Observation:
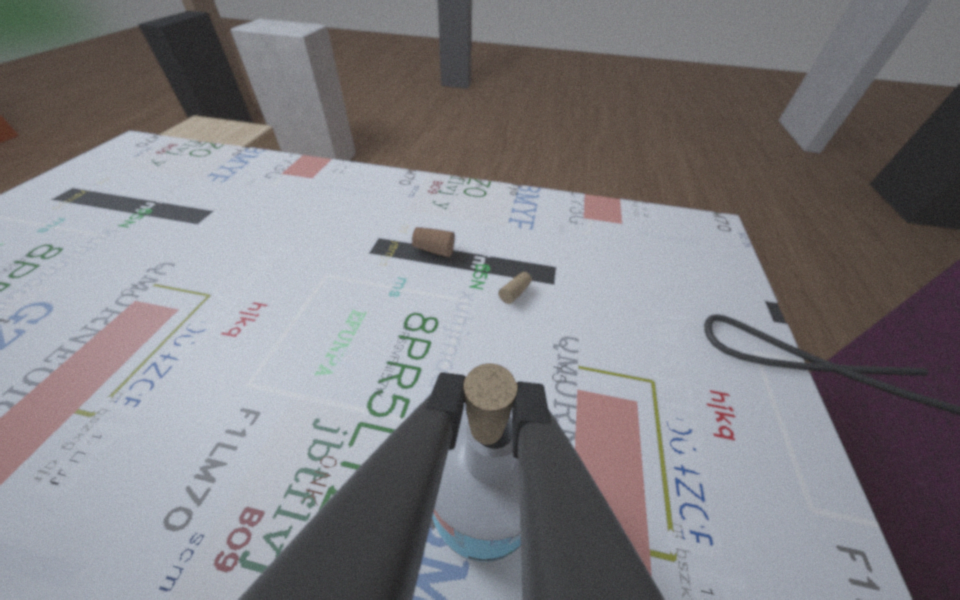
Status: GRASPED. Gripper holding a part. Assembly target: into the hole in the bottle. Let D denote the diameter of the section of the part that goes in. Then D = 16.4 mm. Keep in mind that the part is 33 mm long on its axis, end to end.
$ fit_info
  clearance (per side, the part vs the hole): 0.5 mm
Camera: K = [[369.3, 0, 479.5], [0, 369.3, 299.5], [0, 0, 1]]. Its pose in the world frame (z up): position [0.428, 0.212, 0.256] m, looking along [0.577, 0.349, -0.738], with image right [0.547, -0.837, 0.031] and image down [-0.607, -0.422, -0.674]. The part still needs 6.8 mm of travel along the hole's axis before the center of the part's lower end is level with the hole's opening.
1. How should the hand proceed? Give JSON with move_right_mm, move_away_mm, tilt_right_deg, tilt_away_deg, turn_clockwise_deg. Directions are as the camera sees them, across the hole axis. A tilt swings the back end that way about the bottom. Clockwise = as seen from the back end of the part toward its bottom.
{"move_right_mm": 3.0, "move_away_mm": 3.5, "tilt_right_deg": 0, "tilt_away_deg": 0, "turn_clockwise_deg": 0}

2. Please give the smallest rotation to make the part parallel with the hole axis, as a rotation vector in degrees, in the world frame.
[0, 0, 0]

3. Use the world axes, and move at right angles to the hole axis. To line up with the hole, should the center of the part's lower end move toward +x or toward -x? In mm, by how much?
+x, 4.5 mm

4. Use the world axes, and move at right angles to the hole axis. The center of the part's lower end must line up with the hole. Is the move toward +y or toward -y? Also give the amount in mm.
-y, 1.3 mm

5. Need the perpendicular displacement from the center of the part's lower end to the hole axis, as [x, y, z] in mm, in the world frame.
[4.5, -1.3, 0.0]
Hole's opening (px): (494, 427)
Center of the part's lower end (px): (486, 428)
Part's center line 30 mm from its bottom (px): (490, 390)
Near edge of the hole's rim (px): (491, 448)
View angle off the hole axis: 24°
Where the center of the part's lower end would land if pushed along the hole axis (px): (485, 435)
